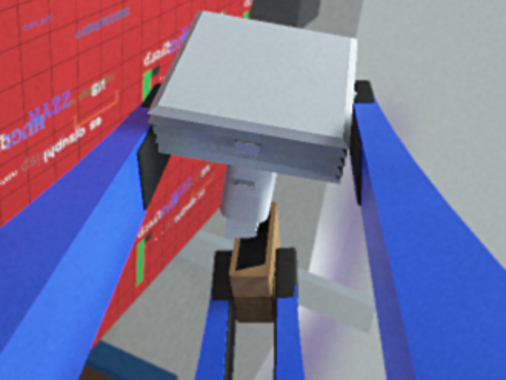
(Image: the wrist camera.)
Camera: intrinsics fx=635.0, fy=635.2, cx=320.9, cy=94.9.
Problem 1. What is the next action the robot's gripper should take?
Tilt the grasped part's tail end 10 deg left, pivoting on its tip. Twist it 4 deg counterclockwise, as seen from its tail end. Shift the grasped part 1.2 mm right and 5.9 mm farther from the camera. Then guide it straight in.
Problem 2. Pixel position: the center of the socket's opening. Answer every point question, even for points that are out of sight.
(254, 236)
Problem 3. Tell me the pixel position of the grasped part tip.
(247, 208)
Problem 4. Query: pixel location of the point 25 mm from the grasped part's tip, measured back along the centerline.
(255, 147)
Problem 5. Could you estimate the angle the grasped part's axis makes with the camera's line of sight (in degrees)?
43
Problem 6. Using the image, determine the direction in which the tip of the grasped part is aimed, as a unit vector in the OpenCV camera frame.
[-0.16, 0.79, 0.59]
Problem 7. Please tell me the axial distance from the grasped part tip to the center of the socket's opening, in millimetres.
19.9
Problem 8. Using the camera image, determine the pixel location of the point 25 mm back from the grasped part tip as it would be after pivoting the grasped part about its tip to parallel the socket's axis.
(239, 146)
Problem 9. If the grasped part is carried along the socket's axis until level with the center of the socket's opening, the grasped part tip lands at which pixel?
(252, 251)
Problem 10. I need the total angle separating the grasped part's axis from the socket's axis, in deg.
10
